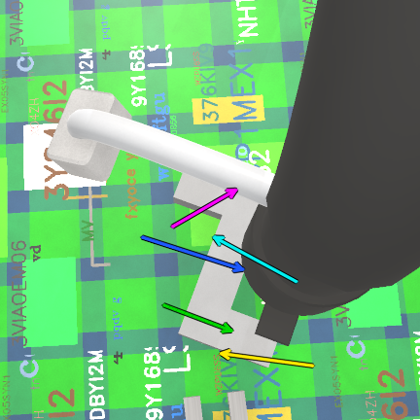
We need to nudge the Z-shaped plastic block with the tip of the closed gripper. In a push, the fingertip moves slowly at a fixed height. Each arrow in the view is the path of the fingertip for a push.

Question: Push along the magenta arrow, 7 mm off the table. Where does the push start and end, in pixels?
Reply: From (172, 226) to (235, 190)

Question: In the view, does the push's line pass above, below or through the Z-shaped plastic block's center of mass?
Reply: Above it

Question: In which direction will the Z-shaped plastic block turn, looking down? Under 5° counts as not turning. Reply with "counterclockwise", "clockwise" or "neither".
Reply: clockwise
